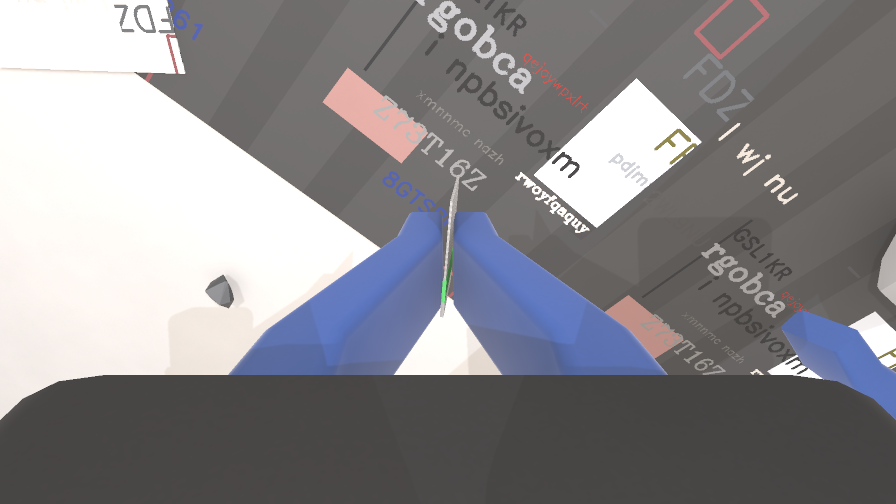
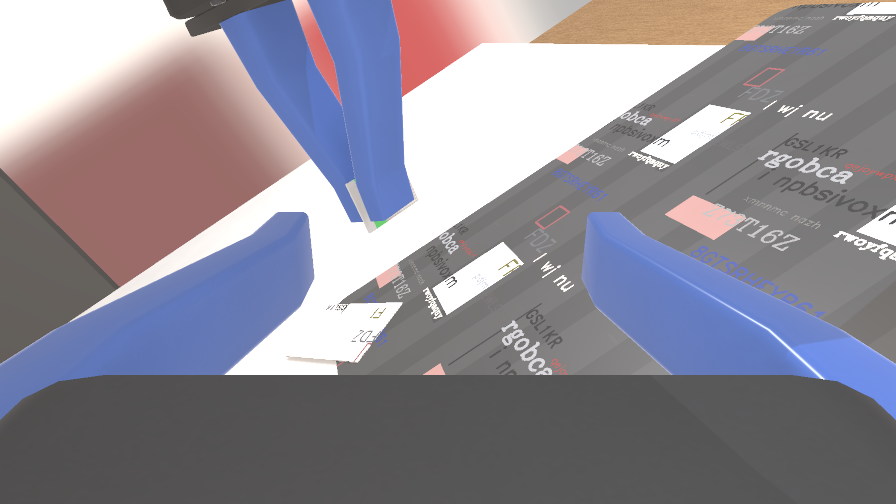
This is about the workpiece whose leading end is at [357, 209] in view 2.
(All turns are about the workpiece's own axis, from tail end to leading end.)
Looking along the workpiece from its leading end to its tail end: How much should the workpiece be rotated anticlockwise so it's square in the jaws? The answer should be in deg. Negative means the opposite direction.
-5

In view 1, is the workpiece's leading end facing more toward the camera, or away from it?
away

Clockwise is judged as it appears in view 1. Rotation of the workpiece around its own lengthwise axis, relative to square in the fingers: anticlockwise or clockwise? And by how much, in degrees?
clockwise, 5°

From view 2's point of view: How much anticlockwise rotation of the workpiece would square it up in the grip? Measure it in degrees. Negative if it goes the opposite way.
-5
